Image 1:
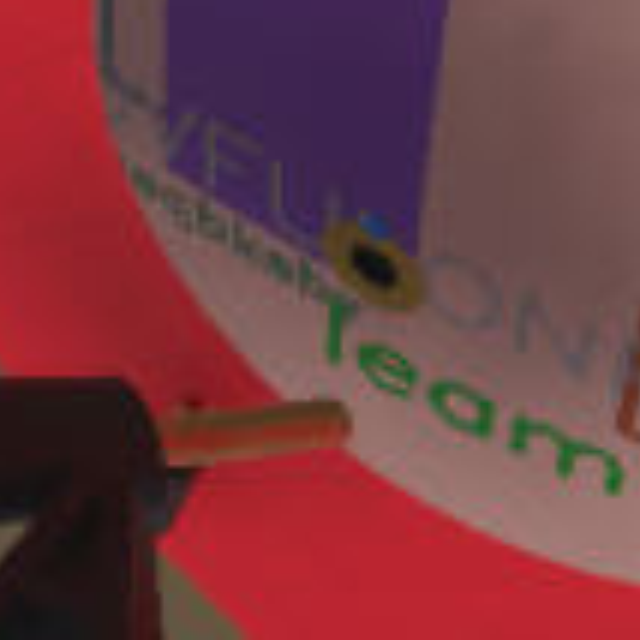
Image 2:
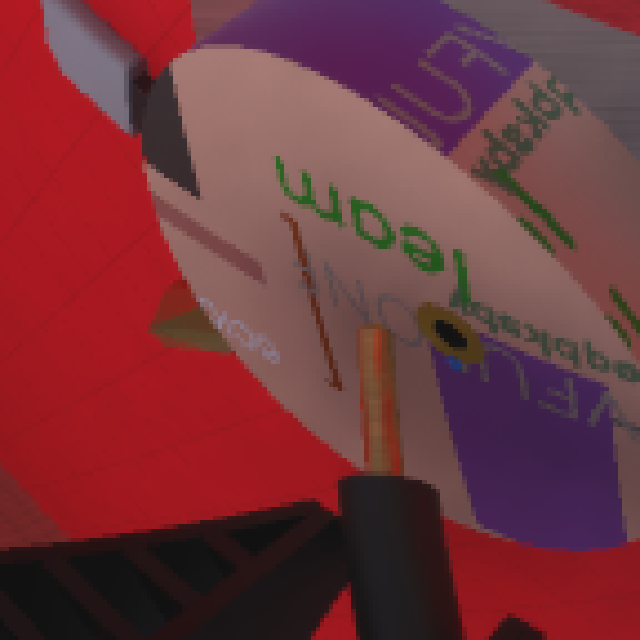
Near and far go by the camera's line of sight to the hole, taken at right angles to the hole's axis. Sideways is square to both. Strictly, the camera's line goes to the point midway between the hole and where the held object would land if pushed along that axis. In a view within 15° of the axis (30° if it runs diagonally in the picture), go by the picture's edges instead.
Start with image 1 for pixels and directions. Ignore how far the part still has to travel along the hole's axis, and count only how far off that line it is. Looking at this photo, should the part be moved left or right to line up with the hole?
It should be moved left.

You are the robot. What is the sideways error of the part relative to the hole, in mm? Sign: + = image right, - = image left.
+5.7 mm

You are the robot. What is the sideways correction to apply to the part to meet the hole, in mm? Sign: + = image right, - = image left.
-5.7 mm

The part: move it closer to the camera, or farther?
Closer

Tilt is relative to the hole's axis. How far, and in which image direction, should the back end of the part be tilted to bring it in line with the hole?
33° to the right

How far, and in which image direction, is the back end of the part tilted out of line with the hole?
33° to the left

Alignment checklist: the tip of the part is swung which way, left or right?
right

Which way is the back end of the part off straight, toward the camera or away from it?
Toward the camera, by 5°.
